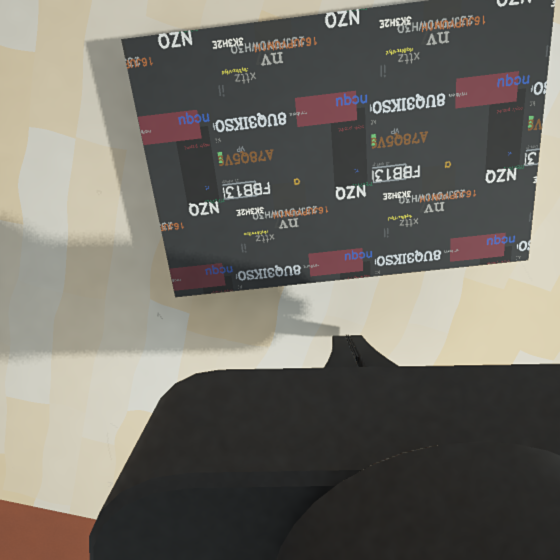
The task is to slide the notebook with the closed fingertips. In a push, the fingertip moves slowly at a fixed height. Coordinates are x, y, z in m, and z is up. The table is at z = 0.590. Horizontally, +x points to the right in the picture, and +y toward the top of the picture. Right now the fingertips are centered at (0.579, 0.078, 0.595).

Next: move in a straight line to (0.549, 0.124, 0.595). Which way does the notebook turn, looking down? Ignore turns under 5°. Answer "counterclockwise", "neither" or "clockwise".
clockwise

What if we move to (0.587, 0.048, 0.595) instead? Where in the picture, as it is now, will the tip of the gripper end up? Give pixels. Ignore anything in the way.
(360, 401)

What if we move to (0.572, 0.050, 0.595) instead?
(327, 397)
